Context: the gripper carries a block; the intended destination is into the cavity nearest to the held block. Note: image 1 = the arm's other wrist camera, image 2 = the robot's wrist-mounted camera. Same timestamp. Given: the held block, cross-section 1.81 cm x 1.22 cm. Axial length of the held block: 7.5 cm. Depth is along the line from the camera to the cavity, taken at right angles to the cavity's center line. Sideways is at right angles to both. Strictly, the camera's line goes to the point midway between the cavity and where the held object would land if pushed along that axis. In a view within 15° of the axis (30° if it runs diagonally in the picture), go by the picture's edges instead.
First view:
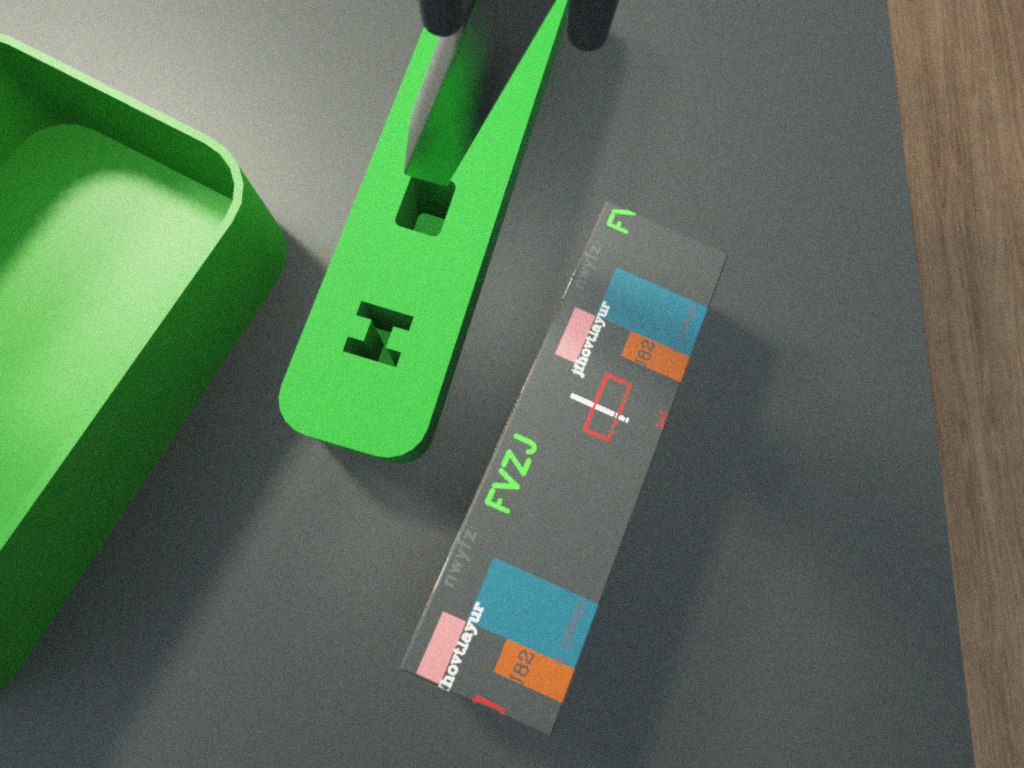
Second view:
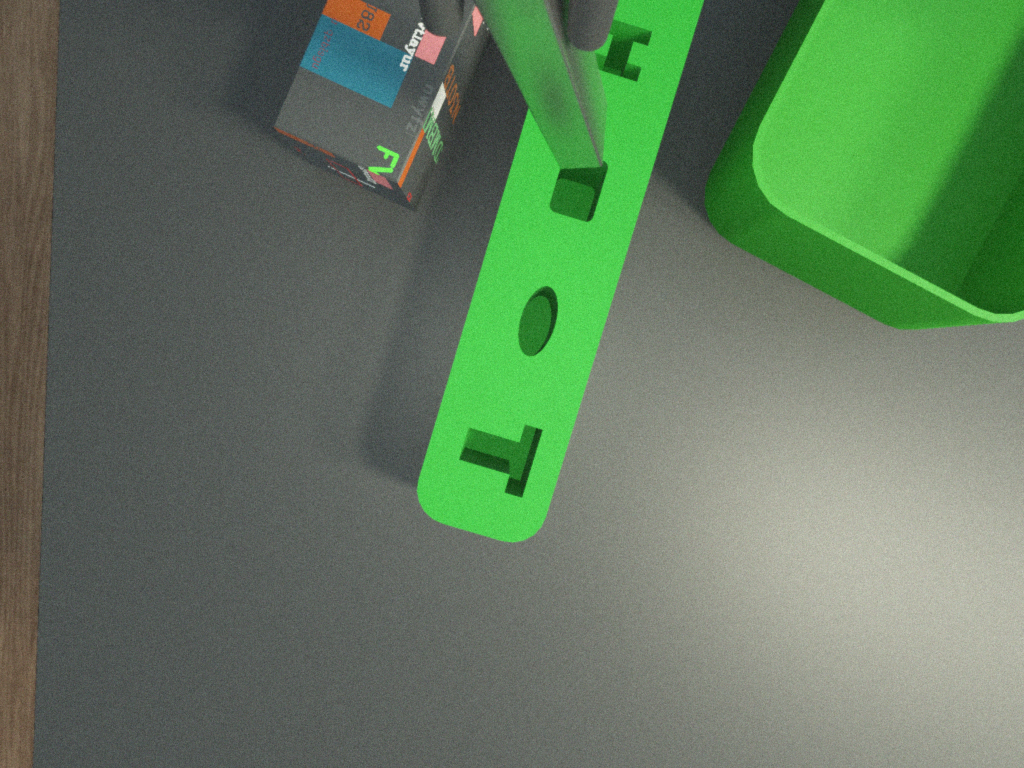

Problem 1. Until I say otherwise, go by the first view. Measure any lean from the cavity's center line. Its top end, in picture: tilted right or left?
right

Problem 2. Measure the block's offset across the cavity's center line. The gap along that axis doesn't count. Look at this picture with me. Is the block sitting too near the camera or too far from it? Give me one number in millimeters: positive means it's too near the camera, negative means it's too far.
+3.7 mm

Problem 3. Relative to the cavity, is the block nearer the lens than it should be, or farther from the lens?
Nearer

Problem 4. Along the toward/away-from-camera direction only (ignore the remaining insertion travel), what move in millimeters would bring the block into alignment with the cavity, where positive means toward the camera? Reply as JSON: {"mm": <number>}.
{"mm": -3.7}

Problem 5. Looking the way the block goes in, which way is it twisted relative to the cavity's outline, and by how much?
Counterclockwise, 13°

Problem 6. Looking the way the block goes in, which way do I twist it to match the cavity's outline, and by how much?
Clockwise, 13°

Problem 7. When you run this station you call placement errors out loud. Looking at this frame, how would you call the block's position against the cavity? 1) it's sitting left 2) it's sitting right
2

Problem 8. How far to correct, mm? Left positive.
2.7 mm

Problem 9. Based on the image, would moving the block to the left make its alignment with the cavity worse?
No

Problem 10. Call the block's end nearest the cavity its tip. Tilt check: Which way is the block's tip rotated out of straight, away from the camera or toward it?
The tip is rotated 6° away from the camera.
